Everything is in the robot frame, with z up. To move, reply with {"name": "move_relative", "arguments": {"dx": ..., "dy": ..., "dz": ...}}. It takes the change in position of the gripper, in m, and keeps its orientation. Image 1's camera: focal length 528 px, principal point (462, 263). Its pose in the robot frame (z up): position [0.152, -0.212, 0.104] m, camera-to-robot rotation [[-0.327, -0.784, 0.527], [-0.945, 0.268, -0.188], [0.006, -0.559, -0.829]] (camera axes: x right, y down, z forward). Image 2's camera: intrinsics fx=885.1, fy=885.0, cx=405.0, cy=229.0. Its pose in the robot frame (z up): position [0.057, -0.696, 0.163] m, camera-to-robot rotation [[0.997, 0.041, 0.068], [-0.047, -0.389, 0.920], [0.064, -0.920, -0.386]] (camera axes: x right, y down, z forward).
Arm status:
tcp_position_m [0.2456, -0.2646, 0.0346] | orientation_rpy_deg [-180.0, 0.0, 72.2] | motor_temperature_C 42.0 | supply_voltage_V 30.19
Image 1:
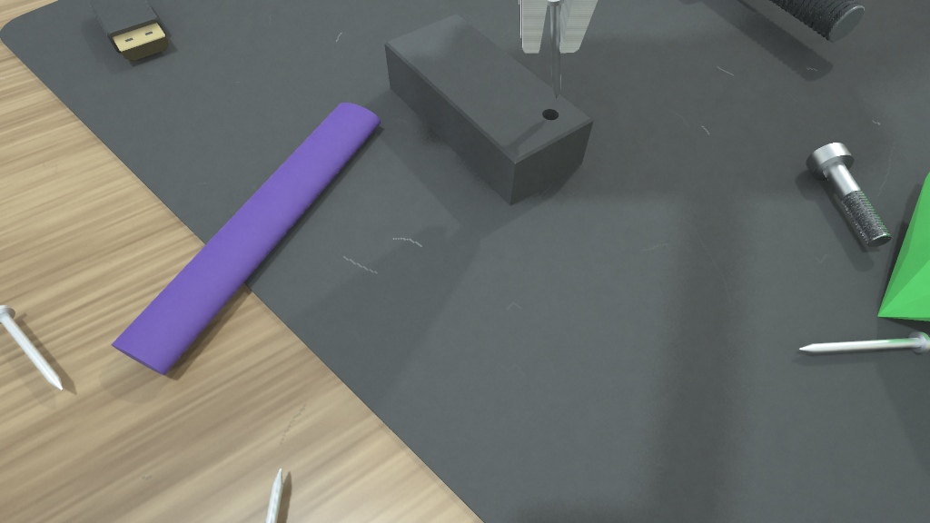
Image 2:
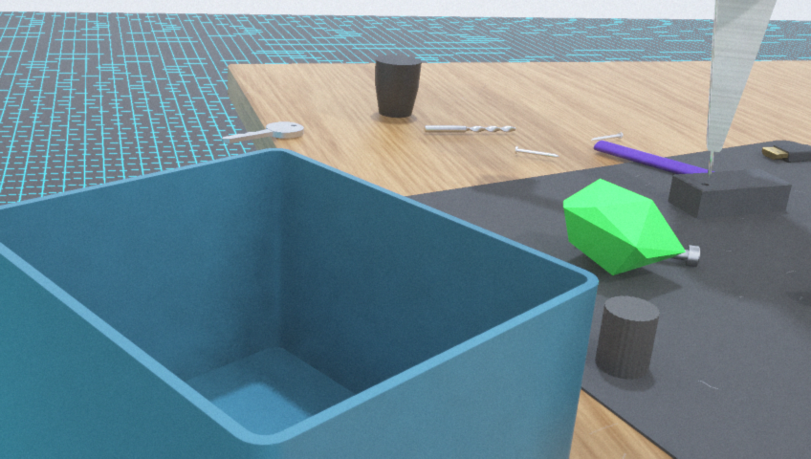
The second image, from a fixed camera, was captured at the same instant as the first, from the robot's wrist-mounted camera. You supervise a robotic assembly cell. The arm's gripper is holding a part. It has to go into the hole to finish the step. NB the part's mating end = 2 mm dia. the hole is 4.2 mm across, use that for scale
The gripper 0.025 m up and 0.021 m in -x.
{"name": "move_relative", "arguments": {"dx": -0.0210, "dy": 0.0000, "dz": 0.0250}}
